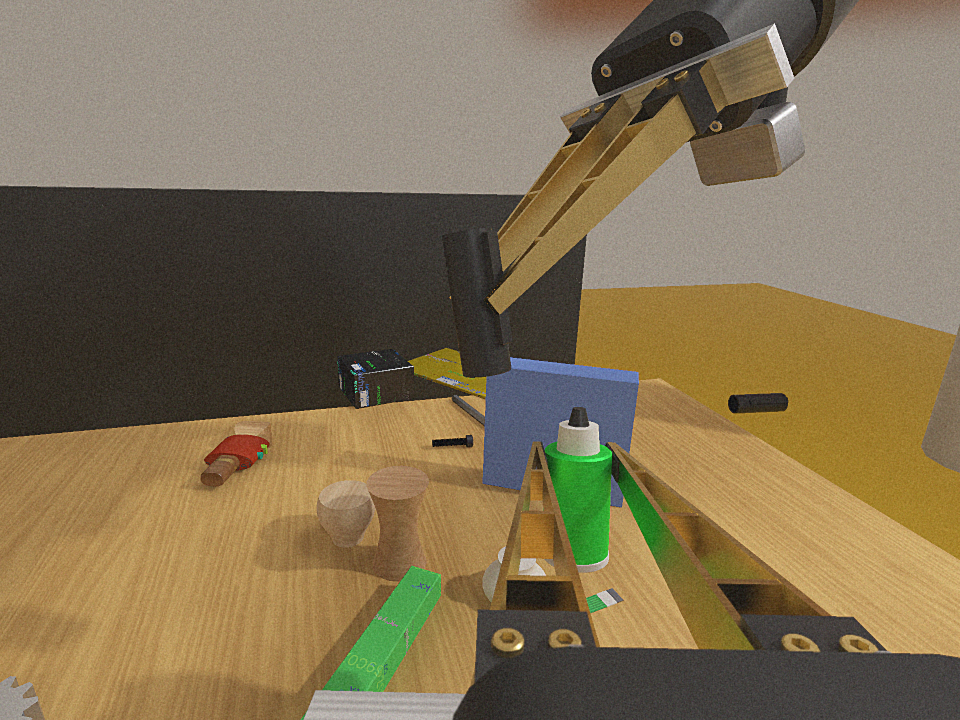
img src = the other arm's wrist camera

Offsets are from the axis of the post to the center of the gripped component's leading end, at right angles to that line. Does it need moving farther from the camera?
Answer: No.
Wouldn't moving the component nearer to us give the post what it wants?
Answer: Yes
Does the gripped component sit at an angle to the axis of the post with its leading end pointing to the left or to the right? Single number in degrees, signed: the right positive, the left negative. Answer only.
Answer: 9
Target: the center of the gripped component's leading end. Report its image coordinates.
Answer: [487, 372]
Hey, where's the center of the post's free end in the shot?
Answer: [579, 408]
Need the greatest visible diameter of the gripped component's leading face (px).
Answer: 49
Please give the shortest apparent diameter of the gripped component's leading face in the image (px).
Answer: 8
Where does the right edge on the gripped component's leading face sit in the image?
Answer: [511, 369]
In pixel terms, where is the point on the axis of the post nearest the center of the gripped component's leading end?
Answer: [579, 382]
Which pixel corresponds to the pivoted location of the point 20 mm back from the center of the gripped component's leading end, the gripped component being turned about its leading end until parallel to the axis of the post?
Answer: [487, 313]
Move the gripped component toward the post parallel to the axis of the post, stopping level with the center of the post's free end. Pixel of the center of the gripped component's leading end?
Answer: [487, 395]
